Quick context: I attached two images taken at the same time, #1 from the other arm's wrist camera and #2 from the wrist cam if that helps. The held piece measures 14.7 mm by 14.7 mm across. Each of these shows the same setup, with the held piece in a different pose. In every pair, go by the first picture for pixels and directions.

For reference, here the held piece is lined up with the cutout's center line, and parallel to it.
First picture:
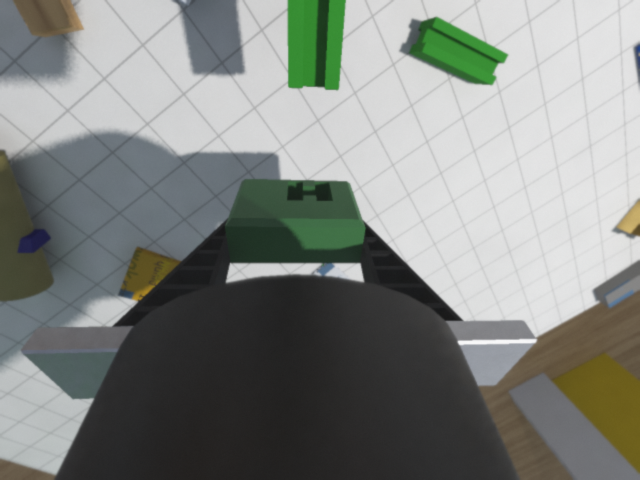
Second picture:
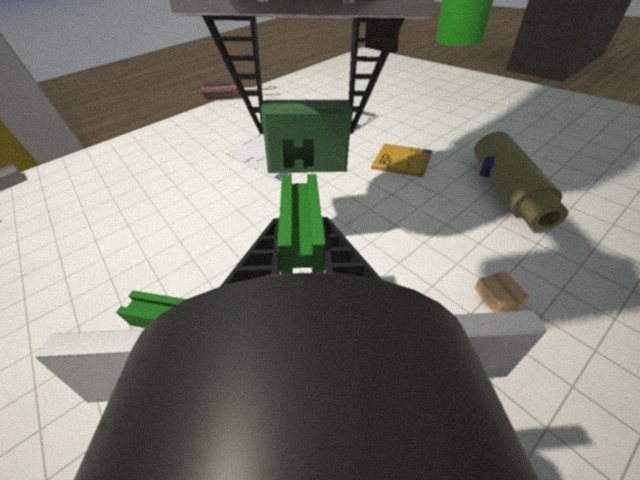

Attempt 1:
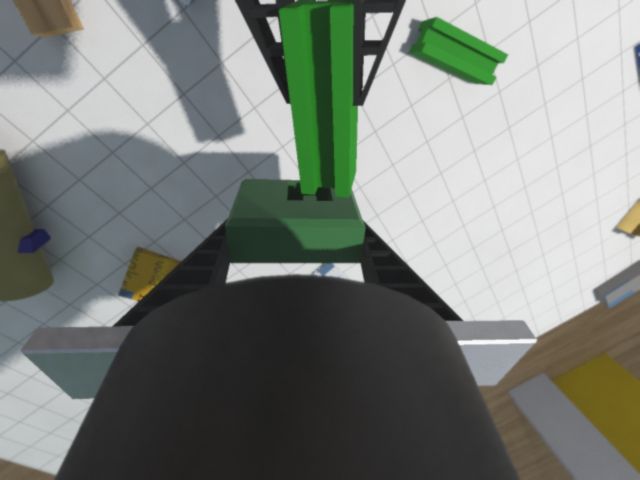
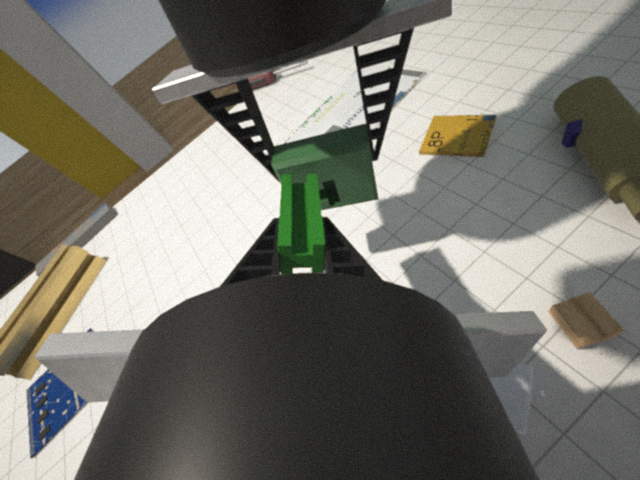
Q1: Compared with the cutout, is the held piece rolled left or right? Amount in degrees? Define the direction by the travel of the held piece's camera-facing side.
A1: Left, 17°

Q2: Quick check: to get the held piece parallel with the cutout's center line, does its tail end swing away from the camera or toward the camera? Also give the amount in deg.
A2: Away, 9°

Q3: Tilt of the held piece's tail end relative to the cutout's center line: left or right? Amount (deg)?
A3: Left, 6°
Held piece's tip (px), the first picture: (330, 182)
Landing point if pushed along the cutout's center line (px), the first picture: (327, 210)

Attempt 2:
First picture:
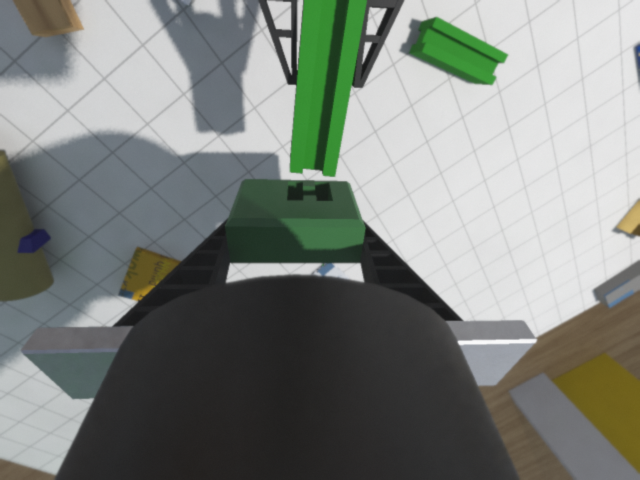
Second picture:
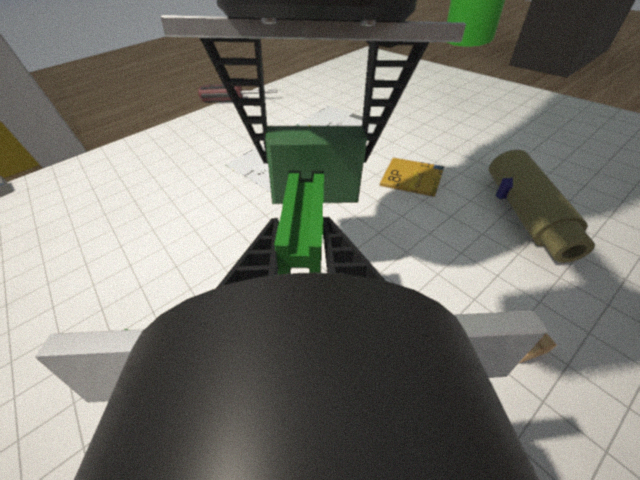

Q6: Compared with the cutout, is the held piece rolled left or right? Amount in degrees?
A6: 0°

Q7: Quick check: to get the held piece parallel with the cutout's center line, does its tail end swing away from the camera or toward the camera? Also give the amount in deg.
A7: 0°

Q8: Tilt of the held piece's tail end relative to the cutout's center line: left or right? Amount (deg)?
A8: Right, 5°
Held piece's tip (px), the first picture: (311, 166)
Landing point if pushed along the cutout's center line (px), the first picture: (310, 197)
